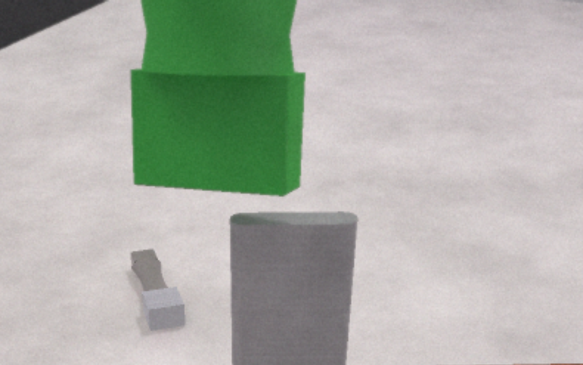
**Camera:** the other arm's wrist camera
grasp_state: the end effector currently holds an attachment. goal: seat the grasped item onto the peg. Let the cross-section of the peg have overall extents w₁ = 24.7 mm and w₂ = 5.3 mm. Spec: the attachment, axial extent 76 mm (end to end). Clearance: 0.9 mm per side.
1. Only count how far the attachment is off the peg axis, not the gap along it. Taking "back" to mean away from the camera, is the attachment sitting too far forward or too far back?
too far back

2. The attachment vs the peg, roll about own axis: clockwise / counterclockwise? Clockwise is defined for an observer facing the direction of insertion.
Clockwise

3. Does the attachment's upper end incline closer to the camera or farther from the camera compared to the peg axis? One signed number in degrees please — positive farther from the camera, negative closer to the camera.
+15

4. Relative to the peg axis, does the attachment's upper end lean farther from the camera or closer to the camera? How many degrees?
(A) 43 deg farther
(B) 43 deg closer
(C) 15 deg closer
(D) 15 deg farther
D

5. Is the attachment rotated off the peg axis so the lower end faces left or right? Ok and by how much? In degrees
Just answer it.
1 deg left

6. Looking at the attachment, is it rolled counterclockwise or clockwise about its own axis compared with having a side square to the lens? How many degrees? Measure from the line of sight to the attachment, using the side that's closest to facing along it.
20 deg clockwise

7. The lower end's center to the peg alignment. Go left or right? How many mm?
14.8 mm right

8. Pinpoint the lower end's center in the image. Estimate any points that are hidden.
(216, 186)

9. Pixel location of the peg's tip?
(293, 218)

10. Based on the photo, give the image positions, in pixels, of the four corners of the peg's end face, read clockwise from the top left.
(231, 212), (355, 211), (357, 224), (230, 225)

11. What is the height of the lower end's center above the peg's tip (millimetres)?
6.2

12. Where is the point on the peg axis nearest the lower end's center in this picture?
(294, 188)

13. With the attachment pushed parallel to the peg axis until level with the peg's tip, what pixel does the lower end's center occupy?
(217, 216)

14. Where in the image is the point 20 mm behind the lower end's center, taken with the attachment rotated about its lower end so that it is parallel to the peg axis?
(213, 79)
